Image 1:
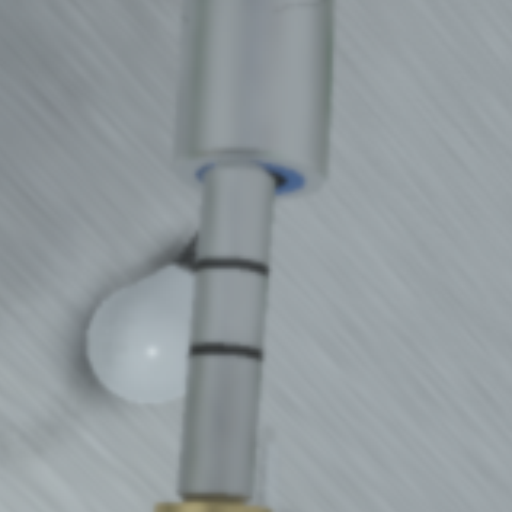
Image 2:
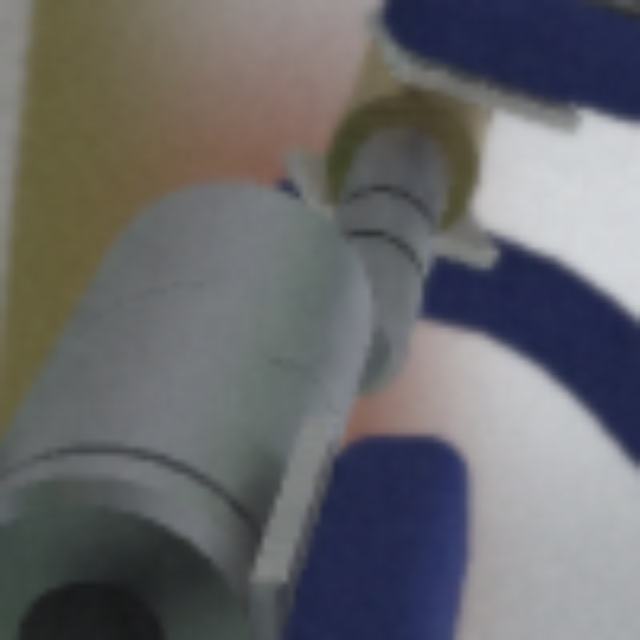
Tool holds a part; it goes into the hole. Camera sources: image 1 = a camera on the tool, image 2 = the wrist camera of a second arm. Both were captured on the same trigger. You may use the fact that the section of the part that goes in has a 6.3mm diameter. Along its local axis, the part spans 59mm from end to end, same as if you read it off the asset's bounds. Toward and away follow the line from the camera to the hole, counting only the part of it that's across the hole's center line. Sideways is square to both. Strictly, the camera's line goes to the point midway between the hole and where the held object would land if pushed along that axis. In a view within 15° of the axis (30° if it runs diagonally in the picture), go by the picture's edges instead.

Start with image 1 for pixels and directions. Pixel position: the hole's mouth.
(250, 178)

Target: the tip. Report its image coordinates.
(240, 168)

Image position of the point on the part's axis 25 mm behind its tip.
(218, 448)

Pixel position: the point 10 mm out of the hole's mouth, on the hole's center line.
(245, 281)

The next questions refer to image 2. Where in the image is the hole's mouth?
(236, 308)

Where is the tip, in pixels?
(348, 351)

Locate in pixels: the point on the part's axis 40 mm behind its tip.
(417, 121)

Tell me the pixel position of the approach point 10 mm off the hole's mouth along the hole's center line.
(266, 237)

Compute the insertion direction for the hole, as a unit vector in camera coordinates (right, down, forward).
[0.00, 0.28, -0.96]

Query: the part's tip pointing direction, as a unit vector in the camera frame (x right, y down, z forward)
[0.01, 0.26, -0.96]

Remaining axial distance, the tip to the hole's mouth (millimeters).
1.2 mm

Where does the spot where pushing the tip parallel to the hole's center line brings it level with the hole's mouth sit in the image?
(345, 360)

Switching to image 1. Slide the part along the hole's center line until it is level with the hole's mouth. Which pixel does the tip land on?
(241, 156)

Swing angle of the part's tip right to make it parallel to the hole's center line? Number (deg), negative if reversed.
-1

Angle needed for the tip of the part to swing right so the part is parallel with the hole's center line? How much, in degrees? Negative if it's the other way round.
-1

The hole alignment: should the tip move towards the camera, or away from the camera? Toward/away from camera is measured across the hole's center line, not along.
Away

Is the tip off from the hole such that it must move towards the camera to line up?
No

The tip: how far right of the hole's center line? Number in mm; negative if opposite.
-1.0

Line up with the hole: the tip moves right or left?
Right

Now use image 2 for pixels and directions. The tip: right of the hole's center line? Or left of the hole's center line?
Right

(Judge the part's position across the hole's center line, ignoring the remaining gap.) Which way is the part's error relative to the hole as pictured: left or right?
Right
